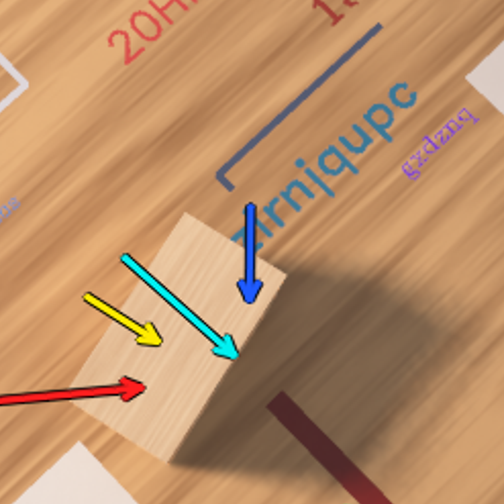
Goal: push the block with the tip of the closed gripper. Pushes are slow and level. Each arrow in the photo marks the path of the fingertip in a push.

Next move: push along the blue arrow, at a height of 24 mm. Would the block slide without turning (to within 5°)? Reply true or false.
false
